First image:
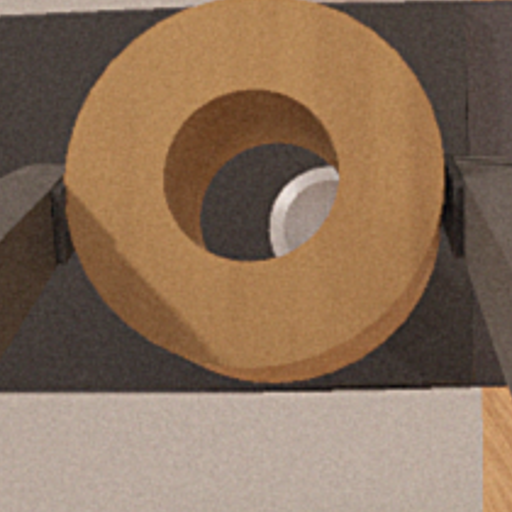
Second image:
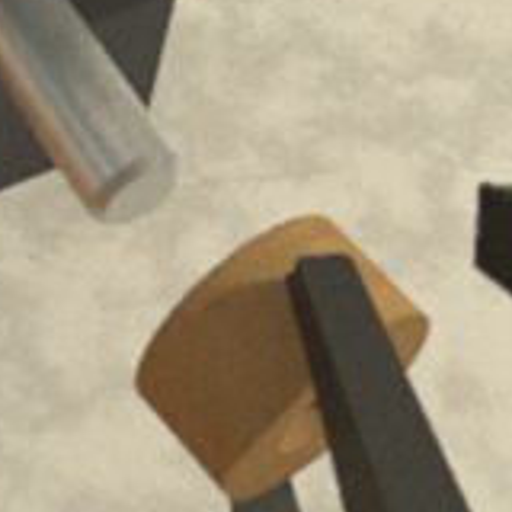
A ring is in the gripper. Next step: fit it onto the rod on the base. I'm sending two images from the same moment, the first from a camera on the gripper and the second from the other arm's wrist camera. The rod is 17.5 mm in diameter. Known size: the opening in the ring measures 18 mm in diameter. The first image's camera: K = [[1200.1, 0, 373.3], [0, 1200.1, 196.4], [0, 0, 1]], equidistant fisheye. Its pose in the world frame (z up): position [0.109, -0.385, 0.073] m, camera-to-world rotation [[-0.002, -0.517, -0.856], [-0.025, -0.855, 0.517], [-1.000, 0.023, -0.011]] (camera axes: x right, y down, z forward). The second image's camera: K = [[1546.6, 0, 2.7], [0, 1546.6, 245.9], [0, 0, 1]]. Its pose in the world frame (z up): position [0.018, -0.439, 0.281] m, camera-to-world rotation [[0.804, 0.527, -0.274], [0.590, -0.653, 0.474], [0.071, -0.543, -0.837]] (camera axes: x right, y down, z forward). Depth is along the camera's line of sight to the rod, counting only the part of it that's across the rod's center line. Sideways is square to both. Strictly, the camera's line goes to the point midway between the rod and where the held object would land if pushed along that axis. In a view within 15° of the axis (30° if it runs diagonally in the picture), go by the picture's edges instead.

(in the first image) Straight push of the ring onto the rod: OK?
No. Tilt the ring's tail end 3 deg right and 7 deg down in the image, pivoting on its leading end. Shift the ring 5.9 mm right and 0.6 mm up in the image. Then push it straight on.
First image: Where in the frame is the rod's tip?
[331, 227]
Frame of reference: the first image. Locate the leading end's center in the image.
[275, 216]
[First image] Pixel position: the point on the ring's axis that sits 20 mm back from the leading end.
[251, 175]
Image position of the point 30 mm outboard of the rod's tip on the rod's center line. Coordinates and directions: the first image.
[324, 209]
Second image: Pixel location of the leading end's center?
[235, 309]
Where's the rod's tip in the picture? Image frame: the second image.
[141, 197]
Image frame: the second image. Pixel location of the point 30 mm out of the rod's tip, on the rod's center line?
[241, 343]
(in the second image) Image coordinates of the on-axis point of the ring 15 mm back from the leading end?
[301, 380]
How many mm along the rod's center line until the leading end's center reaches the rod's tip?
26.9 mm
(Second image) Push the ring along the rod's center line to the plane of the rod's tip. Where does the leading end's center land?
[144, 177]
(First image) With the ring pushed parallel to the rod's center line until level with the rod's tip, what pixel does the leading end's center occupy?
[289, 231]
